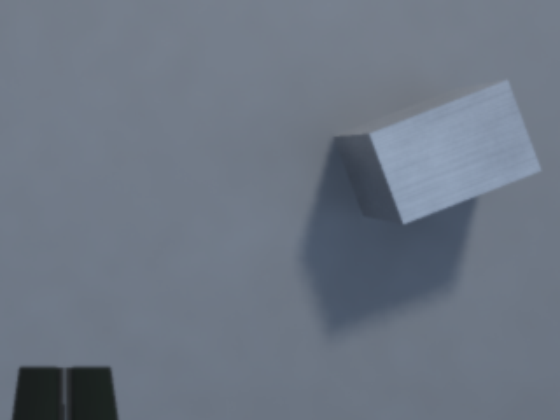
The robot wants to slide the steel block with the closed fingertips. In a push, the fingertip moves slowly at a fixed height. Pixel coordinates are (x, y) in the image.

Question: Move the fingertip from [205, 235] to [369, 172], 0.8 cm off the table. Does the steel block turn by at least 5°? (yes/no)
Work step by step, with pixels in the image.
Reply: In the image, it goes mostly right.
The center of mass is at [430, 152]. Projected to the push's height, it's at [421, 152].
The push's line passes through the center of mass.
Pushing right, through the center of mass, slides it with almost no turn.
Answer: no
